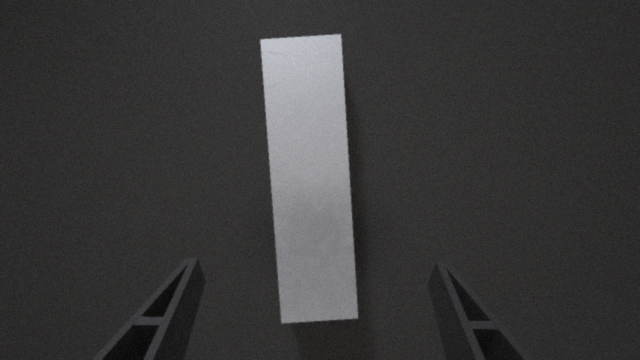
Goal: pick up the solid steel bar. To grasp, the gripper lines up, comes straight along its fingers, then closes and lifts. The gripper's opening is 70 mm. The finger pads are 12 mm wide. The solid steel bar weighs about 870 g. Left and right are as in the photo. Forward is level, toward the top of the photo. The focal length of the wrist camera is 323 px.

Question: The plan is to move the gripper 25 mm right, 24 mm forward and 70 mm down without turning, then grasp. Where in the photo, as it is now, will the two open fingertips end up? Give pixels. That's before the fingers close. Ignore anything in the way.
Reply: [298, 180] and [433, 182]

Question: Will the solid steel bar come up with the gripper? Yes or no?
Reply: No

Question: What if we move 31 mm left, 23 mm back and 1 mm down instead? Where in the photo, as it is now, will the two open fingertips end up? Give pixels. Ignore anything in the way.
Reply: [104, 342] and [329, 344]

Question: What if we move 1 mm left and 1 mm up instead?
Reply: [199, 271] and [430, 274]

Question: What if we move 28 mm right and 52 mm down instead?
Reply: [303, 232] and [453, 234]

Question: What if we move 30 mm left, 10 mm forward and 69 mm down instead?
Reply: [191, 206] and [326, 208]

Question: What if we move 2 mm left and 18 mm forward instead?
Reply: [193, 210] and [425, 213]

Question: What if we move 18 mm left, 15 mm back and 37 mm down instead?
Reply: [190, 276] and [356, 279]

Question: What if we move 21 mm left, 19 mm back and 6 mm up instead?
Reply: [122, 341] and [364, 344]
